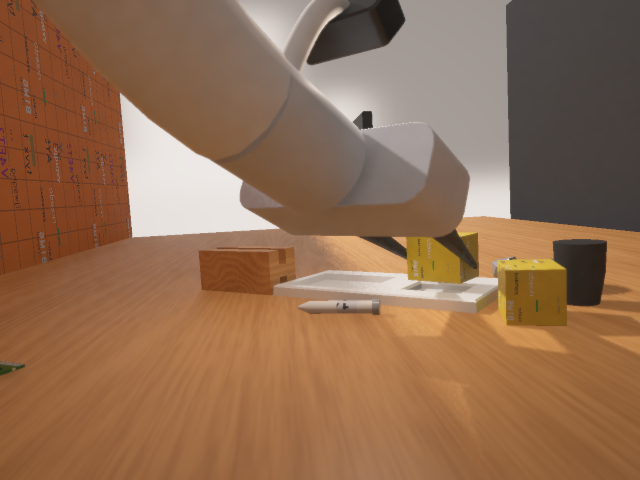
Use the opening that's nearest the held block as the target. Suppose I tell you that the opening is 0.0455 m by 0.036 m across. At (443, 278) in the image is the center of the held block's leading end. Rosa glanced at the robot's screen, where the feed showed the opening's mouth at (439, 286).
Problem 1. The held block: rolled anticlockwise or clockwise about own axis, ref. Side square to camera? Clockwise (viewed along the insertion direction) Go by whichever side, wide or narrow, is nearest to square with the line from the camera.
clockwise
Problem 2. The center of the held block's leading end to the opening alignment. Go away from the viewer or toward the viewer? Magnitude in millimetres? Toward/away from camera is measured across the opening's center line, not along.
Hard to tell from this view: probably between 11 mm toward and 7 mm away. I'd look again from closer, or from another side.
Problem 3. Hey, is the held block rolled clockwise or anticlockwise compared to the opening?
clockwise
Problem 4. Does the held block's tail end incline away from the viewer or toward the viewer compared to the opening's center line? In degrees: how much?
0°
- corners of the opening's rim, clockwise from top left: (403, 289), (421, 281), (474, 284), (459, 292)
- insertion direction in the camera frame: [0.06, 0.99, 0.09]
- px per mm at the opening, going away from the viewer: 0.2
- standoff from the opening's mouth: 6 mm
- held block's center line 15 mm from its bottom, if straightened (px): (442, 259)
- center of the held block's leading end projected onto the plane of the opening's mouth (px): (443, 286)
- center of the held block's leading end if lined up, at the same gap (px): (438, 278)
